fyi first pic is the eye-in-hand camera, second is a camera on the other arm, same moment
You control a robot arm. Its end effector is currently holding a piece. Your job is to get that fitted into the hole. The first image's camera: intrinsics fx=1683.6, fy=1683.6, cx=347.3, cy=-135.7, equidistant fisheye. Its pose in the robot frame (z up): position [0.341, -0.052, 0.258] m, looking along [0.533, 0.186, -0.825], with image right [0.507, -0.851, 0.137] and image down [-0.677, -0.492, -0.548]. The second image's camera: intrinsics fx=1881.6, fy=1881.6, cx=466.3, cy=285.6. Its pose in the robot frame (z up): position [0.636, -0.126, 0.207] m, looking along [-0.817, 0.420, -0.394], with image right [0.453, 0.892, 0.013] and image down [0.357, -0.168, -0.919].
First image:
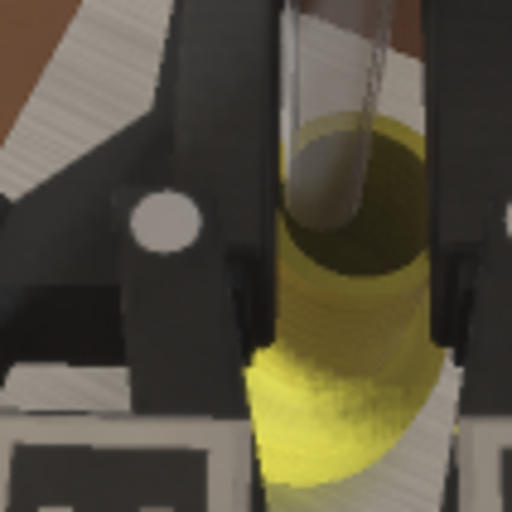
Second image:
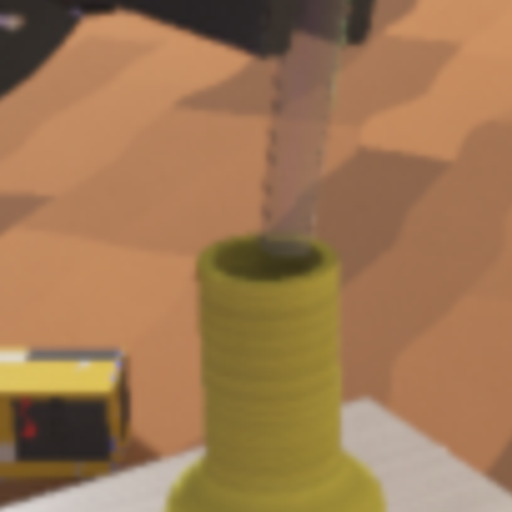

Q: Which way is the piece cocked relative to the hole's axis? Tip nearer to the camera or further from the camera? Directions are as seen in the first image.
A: nearer
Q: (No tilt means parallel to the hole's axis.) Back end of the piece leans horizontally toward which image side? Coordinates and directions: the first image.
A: Left
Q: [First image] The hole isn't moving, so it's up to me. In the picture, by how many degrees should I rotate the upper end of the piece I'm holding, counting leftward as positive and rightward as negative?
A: -6°
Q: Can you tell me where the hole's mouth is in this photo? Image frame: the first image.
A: (360, 202)
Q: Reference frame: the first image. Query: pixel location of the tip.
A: (322, 196)
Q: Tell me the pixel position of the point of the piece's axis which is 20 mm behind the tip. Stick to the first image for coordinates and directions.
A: (332, 86)
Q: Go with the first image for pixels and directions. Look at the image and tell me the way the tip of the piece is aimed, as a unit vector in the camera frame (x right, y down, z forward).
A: [-0.06, 0.64, 0.76]
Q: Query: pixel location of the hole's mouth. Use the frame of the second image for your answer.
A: (267, 258)
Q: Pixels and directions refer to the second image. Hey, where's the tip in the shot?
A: (284, 246)
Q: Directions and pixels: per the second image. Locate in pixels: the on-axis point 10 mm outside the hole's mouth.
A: (265, 192)
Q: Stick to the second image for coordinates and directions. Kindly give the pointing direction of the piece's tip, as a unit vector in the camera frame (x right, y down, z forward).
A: [-0.15, 0.91, 0.39]
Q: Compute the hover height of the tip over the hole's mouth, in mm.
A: 0.6
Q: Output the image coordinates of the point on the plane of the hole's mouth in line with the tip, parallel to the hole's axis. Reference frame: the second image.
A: (284, 250)
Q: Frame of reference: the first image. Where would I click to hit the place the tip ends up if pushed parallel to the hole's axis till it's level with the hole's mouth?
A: (321, 199)
